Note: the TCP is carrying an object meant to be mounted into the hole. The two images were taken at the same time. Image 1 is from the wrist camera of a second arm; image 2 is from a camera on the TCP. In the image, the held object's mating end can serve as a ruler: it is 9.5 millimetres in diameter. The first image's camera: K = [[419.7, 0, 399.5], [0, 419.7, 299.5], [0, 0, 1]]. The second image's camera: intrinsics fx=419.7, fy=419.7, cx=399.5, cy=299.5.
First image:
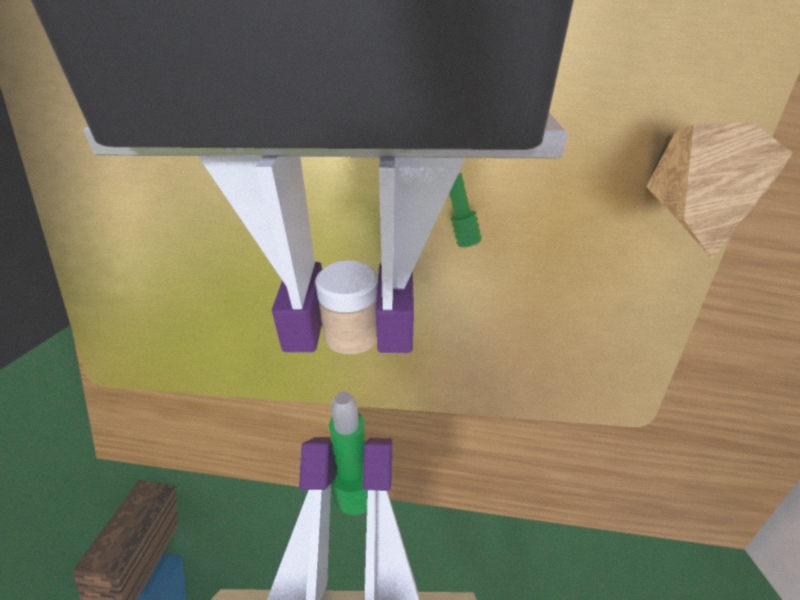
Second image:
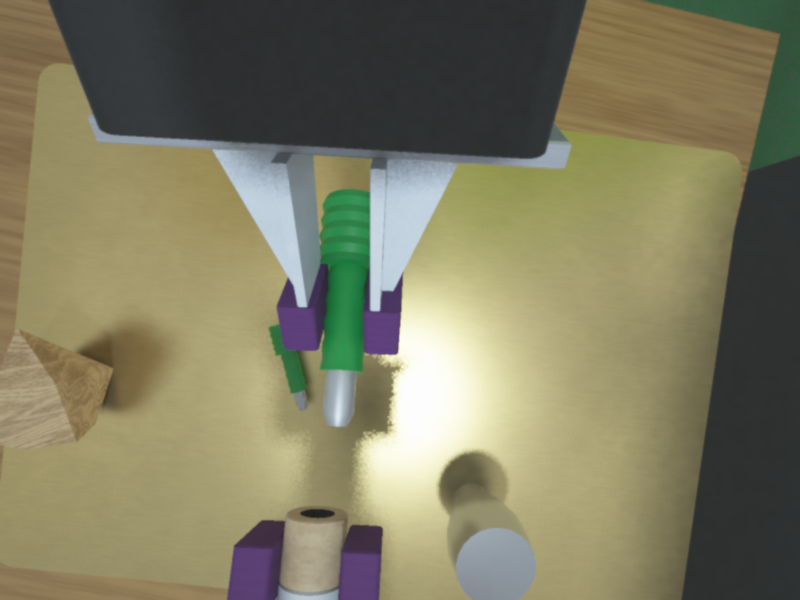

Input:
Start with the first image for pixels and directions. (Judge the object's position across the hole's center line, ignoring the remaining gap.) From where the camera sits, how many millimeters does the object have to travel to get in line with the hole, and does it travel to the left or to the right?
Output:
5.5 mm, to the right

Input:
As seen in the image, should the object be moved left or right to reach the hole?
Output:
Right
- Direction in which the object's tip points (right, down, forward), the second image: [-0.05, 0.97, -0.23]
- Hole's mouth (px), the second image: [317, 513]
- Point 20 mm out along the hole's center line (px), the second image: [323, 443]
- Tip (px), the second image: [337, 425]

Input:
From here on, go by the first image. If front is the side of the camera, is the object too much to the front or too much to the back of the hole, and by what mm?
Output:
Too much to the front, 5.3 mm.

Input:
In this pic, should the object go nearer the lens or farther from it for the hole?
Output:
Farther
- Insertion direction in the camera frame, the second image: [-0.05, 0.97, -0.23]
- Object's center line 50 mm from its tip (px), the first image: [352, 468]
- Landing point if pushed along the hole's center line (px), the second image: [329, 519]
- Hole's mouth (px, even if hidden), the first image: [352, 334]
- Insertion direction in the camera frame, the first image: [0.01, -0.77, -0.64]
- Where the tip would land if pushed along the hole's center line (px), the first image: [336, 348]
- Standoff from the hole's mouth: 25.8 mm
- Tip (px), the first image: [343, 397]

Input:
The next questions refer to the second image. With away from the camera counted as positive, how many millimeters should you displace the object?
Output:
6.7 mm

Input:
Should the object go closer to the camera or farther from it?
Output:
Farther

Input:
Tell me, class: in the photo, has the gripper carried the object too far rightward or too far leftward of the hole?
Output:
It has carried it too far rightward.

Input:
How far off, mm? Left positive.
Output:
-3.6 mm
